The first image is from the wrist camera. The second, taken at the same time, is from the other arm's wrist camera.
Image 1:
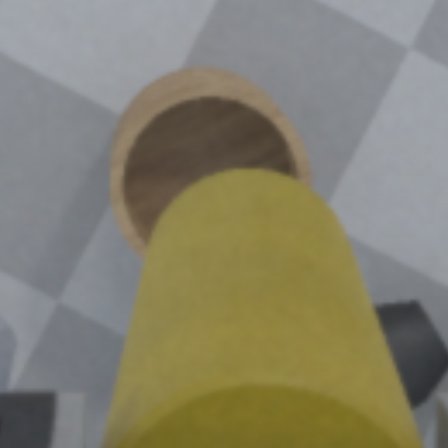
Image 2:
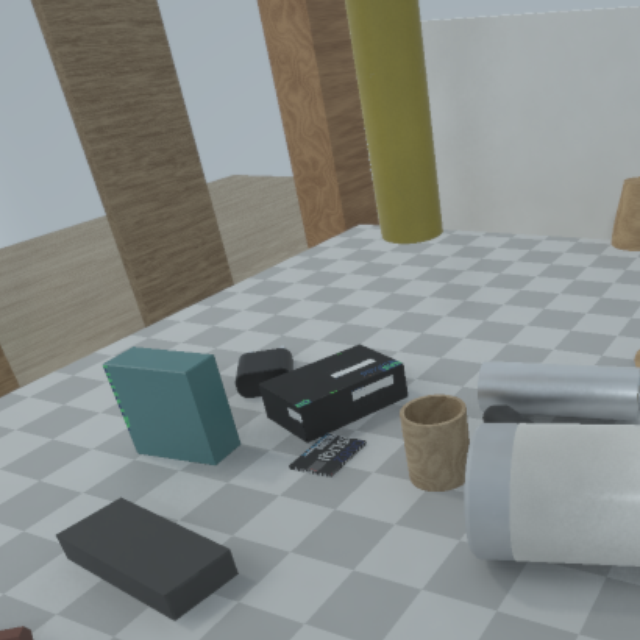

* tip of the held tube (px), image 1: (249, 273)
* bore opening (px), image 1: (210, 184)
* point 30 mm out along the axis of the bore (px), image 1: (219, 212)
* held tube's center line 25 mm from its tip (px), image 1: (251, 312)
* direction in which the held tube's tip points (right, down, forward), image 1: [0.05, 0.00, 1.00]
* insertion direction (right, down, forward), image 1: [0.00, 0.00, 1.00]
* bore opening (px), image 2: (432, 409)
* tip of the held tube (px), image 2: (412, 233)
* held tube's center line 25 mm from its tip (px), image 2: (403, 164)
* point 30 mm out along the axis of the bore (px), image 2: (424, 346)
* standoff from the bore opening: 76.0 mm
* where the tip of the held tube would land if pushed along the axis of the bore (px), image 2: (434, 408)
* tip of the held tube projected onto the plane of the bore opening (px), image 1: (219, 189)
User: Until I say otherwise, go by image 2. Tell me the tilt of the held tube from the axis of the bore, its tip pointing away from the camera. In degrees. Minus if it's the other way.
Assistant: 3
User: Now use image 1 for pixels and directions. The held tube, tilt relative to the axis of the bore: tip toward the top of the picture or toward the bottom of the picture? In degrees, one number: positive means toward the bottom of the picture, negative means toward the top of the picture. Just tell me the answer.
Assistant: 0
